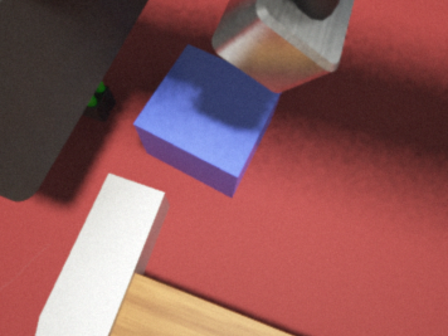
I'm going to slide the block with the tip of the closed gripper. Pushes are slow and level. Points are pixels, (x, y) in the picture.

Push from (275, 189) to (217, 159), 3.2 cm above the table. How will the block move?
It slides, and turns clockwise by about 25° (seen from above).
